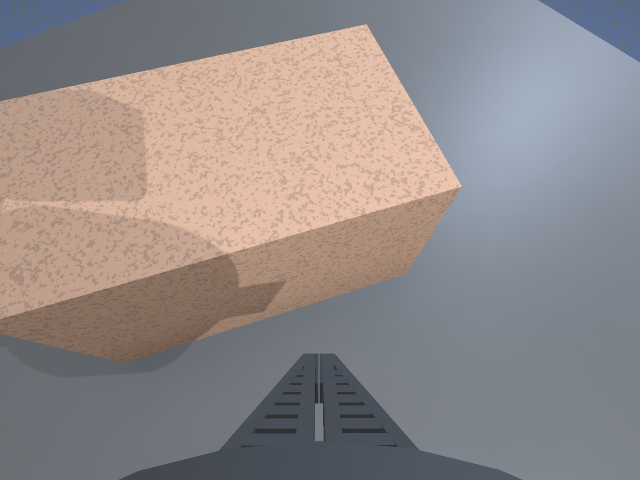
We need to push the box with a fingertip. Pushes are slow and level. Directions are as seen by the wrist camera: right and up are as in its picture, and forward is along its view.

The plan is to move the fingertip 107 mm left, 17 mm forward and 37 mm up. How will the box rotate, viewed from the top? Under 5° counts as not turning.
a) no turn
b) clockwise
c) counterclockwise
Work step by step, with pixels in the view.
The push goes from (318, 362) to (20, 244).
In the view, it goes mostly left.
The center of mass is at (237, 204). Projected to the push's height, it's at (219, 158).
The push's line passes below the center of mass.
Pushing left, below the center of mass, turns it clockwise.
Answer: b
